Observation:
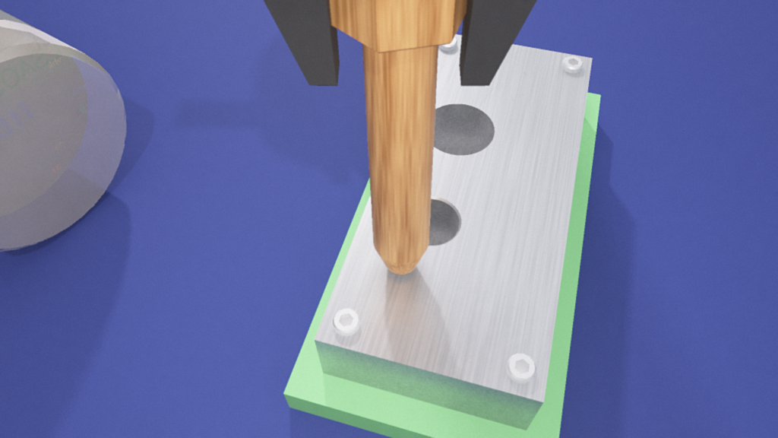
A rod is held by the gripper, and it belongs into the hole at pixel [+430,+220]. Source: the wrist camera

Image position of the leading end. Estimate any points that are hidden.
(401, 261)
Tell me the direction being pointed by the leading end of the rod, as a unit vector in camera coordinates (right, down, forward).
[0.02, 0.68, 0.73]
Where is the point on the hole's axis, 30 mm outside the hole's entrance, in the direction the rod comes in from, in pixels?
(438, 134)
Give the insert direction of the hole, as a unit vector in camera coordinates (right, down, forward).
[0.01, 0.58, 0.81]
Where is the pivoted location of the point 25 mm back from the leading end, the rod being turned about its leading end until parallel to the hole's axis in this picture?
(402, 194)
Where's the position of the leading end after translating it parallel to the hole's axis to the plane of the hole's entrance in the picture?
(401, 265)
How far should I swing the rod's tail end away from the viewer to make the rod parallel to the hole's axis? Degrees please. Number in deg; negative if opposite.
-8
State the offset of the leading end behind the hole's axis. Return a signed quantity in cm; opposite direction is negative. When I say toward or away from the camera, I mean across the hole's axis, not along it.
-1.32
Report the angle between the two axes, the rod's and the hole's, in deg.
8°
